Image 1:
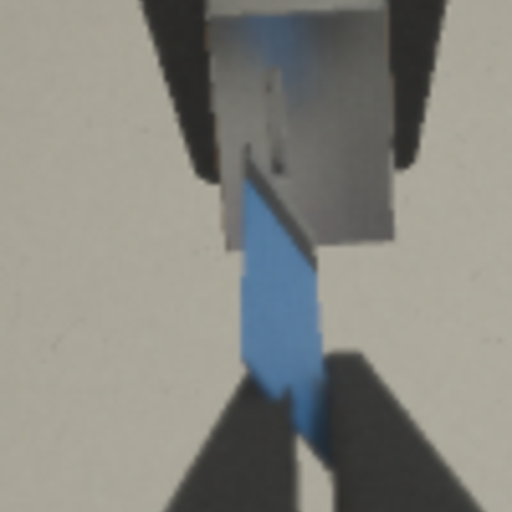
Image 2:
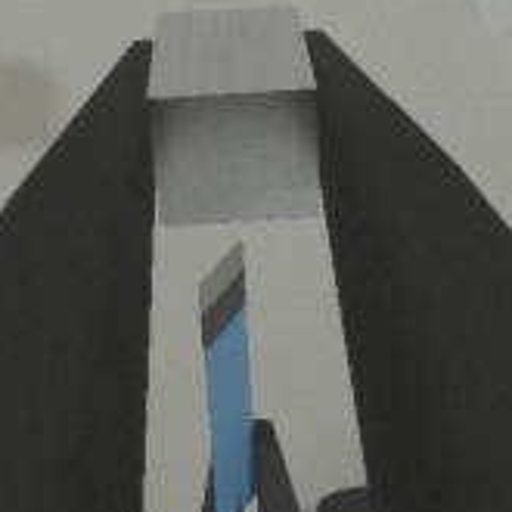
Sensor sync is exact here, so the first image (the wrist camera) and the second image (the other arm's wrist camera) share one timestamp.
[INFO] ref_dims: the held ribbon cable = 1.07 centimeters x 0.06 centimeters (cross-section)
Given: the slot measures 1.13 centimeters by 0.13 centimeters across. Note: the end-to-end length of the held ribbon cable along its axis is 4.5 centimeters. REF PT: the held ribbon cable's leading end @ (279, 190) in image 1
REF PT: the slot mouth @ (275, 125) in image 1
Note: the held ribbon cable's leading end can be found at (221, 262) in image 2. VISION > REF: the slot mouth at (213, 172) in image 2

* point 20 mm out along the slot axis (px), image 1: (278, 195)
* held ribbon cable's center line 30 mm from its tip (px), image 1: (284, 325)
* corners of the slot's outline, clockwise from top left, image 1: (265, 70), (278, 70), (285, 177), (273, 178)
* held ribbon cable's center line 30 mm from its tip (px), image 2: (233, 442)
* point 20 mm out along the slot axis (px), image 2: (223, 307)
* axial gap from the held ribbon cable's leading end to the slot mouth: 14.3 mm
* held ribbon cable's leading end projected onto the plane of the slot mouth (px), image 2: (214, 165)
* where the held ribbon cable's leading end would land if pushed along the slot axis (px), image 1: (277, 140)
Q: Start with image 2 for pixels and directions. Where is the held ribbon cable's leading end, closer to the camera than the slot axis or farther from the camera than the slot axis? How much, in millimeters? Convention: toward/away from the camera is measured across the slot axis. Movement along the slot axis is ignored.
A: farther, 1.6 mm
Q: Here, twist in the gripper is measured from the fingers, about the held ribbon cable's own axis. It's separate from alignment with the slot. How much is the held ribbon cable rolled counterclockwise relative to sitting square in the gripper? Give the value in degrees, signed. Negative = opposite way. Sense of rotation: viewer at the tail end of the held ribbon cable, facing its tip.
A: +30.5
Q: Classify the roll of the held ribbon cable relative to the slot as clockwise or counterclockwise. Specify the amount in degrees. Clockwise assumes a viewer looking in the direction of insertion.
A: counterclockwise, 30.5 degrees
